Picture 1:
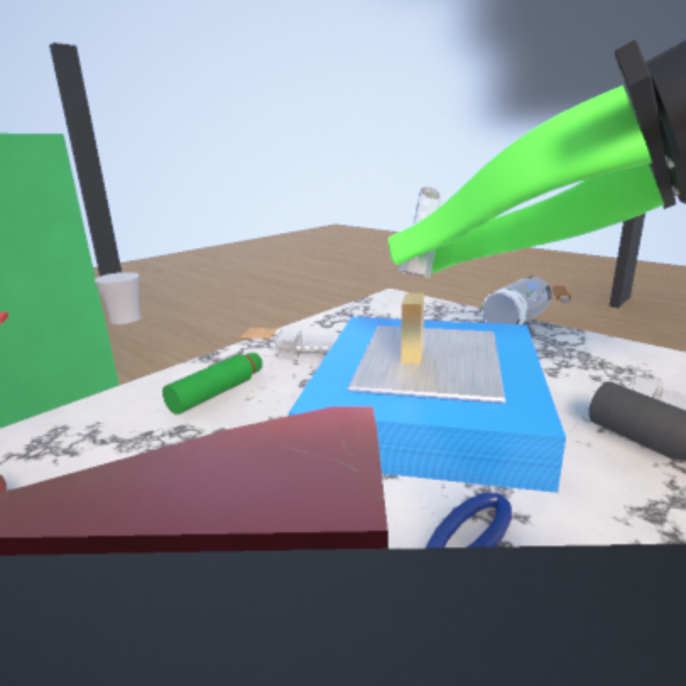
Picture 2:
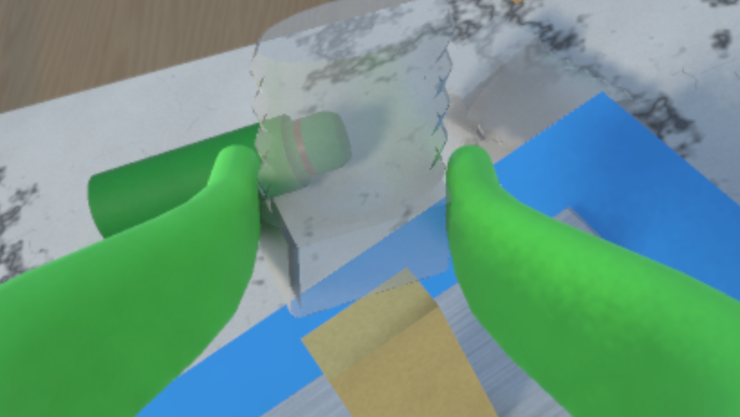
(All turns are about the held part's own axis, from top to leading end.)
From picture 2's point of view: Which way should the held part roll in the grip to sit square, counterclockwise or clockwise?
clockwise
